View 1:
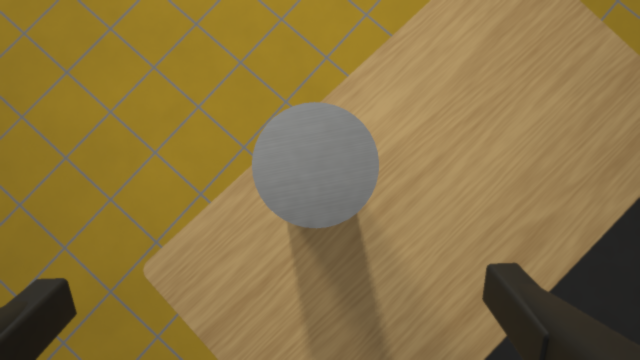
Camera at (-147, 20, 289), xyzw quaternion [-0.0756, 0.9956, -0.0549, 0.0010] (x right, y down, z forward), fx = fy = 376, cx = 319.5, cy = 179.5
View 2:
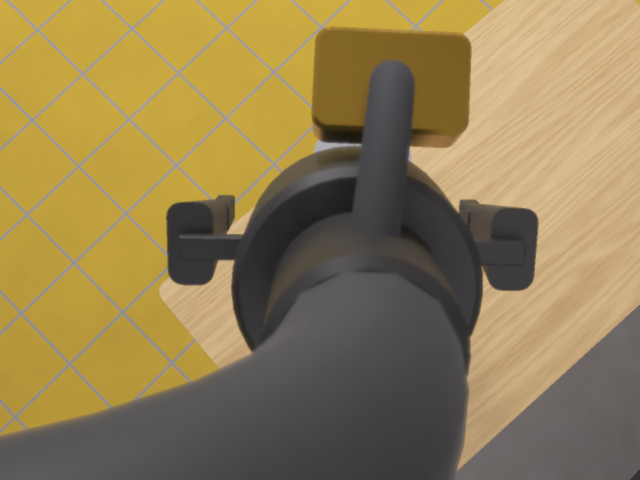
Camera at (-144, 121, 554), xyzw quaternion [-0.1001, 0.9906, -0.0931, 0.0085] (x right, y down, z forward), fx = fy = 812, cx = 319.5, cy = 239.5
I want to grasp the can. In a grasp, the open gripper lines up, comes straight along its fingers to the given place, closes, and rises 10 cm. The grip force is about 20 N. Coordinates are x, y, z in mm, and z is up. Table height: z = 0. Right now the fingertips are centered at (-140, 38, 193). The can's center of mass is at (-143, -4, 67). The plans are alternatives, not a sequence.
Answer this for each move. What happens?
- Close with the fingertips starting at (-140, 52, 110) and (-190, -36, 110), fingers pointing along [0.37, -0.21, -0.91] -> It slips out as the fingers close.
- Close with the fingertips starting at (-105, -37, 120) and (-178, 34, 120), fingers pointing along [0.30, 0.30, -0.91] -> It's held firmly, and lifts cleanly.
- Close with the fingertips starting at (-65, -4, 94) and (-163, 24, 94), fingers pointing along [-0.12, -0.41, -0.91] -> A finger catches its edge, and pushes it aside.
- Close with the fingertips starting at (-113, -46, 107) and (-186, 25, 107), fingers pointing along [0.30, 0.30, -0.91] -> It's held firmly, and lifts cleanly.
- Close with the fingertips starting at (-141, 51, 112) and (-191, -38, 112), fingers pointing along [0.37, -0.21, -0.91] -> It slips out as the fingers close.
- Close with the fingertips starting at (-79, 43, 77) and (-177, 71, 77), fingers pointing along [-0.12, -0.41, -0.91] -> The fingers miss it, and close on air.
